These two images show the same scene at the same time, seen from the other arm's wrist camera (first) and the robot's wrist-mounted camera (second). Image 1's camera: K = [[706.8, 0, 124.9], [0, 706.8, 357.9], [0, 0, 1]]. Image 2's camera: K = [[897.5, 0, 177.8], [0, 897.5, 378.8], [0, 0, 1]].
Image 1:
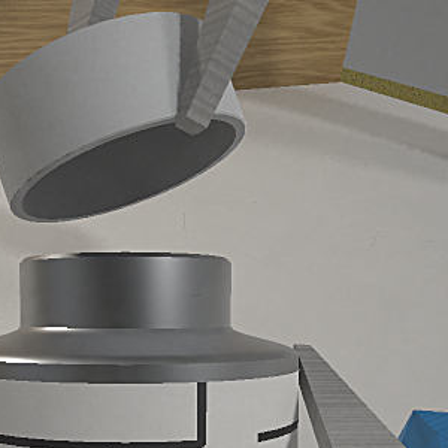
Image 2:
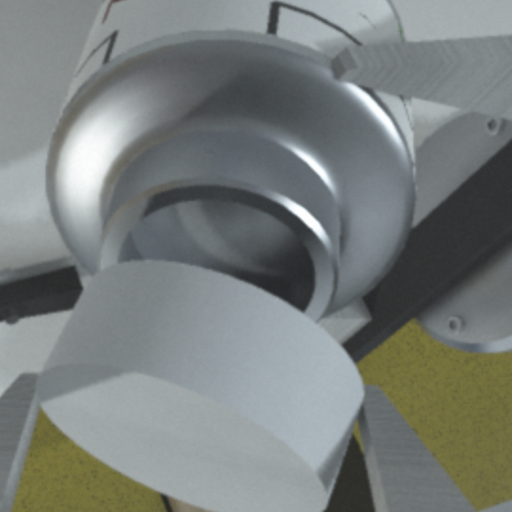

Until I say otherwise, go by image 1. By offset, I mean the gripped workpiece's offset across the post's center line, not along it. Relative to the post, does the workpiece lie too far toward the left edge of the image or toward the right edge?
It lies too far toward the right edge.

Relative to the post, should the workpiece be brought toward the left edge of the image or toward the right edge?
It should be brought toward the left edge.

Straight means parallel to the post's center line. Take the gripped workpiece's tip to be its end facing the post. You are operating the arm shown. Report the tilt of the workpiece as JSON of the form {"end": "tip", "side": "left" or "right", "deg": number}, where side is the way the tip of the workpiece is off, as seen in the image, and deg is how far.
{"end": "tip", "side": "right", "deg": 19}

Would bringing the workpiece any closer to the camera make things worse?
Yes

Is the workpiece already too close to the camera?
Yes

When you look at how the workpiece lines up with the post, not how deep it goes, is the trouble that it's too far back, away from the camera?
No

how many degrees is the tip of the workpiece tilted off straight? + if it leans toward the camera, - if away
+7°

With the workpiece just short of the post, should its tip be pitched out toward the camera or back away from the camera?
Back away from the camera

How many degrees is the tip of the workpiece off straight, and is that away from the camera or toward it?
7°, toward the camera
